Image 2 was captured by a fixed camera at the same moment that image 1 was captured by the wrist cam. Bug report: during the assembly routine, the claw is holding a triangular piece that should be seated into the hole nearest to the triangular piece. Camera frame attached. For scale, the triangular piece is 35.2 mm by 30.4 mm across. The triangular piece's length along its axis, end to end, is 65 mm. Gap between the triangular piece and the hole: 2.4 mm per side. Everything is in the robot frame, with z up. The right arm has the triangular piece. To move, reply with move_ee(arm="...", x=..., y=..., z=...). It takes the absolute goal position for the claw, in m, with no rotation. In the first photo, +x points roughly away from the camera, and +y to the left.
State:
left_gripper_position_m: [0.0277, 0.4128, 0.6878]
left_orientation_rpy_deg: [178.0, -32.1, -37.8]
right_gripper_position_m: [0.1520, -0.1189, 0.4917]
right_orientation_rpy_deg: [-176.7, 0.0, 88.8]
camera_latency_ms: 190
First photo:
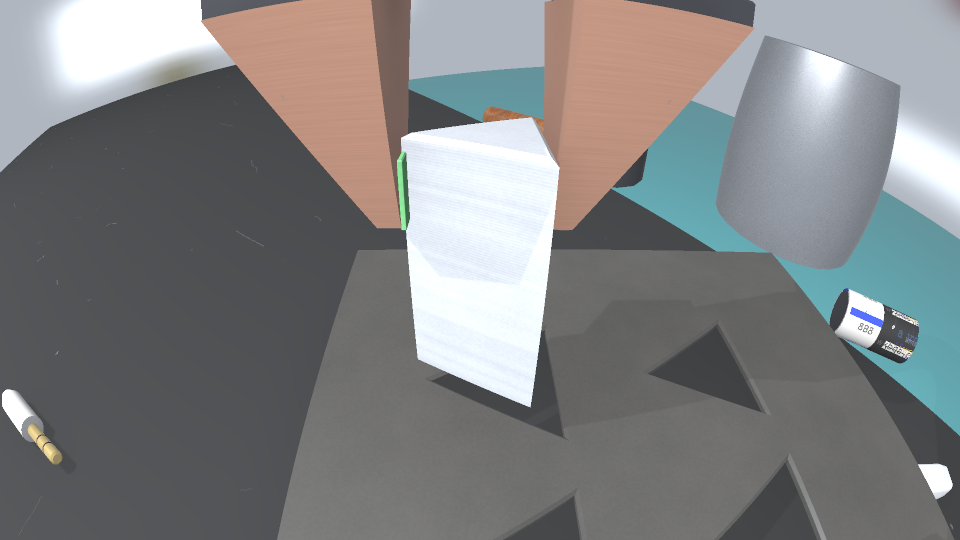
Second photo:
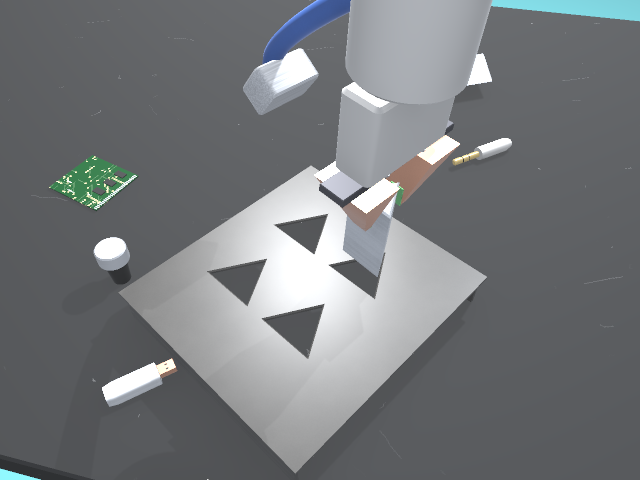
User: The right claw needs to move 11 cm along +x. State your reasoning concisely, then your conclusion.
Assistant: Now at [0.1520, -0.1189, 0.4917]
Move by [0.1100, 0.0000, 0.0000]
x: 0.1520 + 0.1100 = 0.2620
y: -0.1189 + 0.0000 = -0.1189
z: 0.4917 + 0.0000 = 0.4917
Answer: move_ee(arm="right", x=0.2620, y=-0.1189, z=0.4917)

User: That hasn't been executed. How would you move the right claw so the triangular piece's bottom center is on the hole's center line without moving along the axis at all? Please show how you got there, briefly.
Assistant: Now at [0.1520, -0.1189, 0.4917]
Move by [0.0016, -0.0079, 0.0000]
x: 0.1520 + 0.0016 = 0.1536
y: -0.1189 - 0.0079 = -0.1268
z: 0.4917 + 0.0000 = 0.4917
Answer: move_ee(arm="right", x=0.1536, y=-0.1268, z=0.4917)
